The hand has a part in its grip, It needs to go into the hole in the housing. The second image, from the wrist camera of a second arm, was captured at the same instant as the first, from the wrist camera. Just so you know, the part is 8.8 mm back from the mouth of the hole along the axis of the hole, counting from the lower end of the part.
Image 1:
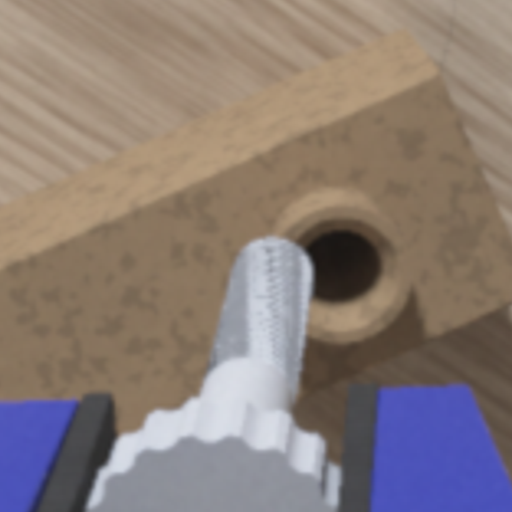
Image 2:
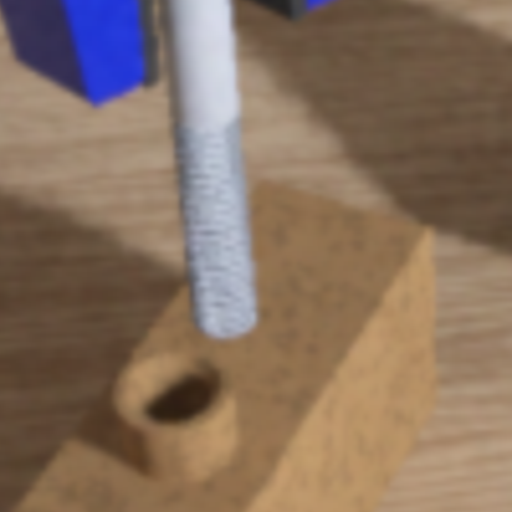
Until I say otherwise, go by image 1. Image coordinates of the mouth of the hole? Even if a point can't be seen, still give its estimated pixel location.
(341, 274)
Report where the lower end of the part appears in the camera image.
(273, 274)
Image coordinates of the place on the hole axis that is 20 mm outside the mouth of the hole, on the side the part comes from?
(355, 327)
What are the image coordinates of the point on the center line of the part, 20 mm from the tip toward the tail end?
(256, 356)
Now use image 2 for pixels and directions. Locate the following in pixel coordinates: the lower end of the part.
(224, 319)
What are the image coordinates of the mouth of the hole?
(173, 388)
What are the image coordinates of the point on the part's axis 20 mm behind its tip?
(210, 179)
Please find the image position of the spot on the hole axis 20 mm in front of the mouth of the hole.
(154, 272)
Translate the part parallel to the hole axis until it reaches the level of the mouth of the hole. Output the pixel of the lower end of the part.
(231, 368)
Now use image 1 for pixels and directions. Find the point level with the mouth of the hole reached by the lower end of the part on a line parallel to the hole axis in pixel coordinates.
(270, 253)
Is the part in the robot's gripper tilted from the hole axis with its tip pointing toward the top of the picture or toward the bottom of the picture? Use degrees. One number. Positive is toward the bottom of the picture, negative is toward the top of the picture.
-7
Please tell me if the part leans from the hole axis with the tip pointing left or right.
right
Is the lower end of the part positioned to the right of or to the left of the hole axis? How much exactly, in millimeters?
7.2 mm left
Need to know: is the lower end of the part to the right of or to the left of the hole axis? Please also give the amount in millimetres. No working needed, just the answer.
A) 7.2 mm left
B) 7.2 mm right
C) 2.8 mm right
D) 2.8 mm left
A
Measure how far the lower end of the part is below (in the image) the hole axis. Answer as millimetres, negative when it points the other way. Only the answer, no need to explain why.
-2.5
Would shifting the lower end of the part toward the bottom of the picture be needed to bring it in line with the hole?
yes
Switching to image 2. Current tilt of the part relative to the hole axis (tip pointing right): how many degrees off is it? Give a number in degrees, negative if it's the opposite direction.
-1
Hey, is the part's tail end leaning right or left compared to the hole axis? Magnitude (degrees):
1 degree right
